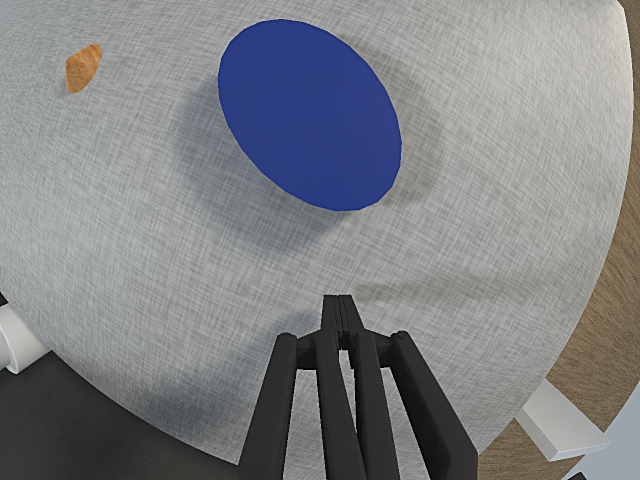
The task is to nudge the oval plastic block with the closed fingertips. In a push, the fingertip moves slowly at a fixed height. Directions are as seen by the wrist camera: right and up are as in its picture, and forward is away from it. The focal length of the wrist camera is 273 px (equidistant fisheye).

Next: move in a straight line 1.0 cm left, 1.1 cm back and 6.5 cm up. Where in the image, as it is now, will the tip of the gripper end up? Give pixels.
(319, 178)

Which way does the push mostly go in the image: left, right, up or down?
up

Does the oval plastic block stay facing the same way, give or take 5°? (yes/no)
yes

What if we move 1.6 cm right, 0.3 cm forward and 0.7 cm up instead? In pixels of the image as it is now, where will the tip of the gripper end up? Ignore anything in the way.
(366, 288)

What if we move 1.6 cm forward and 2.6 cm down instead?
(335, 338)

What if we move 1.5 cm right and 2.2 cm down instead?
(363, 340)

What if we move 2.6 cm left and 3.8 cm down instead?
(291, 366)

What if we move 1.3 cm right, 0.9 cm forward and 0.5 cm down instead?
(358, 308)
